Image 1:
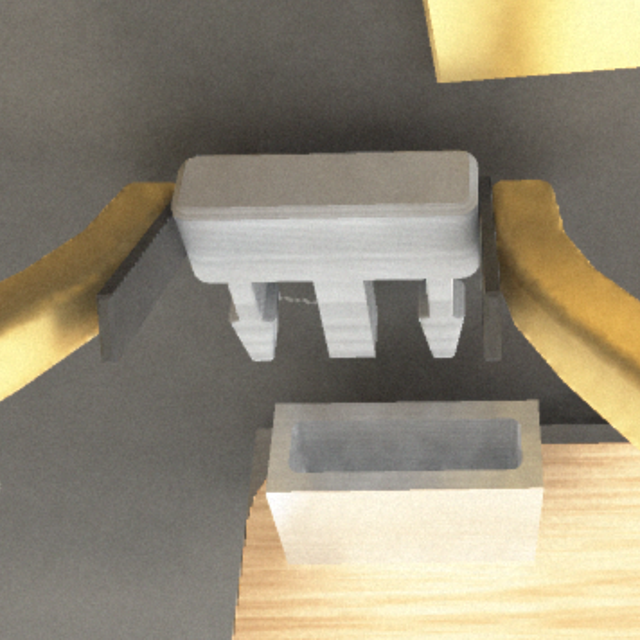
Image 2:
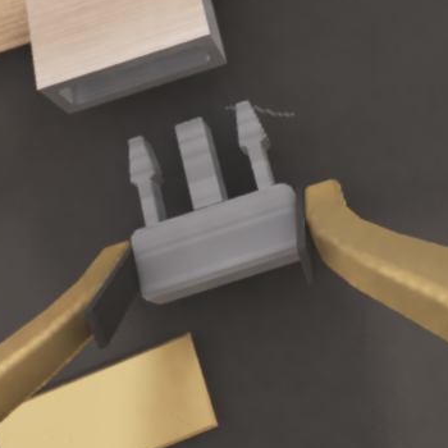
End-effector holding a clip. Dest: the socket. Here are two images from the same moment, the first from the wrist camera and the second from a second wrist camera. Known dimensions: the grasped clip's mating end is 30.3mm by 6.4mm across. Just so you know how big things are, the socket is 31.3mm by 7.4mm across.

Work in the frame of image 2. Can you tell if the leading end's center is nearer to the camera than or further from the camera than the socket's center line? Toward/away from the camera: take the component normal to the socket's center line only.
Further
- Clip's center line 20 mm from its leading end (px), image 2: [212, 210]
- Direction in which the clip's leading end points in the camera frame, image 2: [-0.27, -0.90, 0.35]
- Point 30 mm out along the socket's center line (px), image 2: [161, 210]
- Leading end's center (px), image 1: [354, 338]
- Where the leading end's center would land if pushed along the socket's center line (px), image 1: [359, 372]
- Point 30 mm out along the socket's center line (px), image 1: [395, 328]
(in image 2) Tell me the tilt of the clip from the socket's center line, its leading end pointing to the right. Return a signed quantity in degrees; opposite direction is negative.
-1
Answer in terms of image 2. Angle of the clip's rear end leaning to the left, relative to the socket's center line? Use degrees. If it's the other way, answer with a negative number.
-1
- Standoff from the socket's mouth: 9.4 mm
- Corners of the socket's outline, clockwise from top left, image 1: [292, 421], [520, 418], [522, 469], [287, 472]
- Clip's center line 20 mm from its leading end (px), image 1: [339, 253]
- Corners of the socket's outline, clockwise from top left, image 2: [56, 91], [201, 44], [211, 61], [74, 105]
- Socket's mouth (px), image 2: [135, 76]
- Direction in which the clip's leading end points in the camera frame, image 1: [0.02, 0.67, 0.74]
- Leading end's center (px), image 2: [192, 125]
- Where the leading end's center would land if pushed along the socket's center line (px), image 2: [184, 88]
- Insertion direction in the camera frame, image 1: [0.00, 0.68, 0.73]
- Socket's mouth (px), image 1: [406, 444]
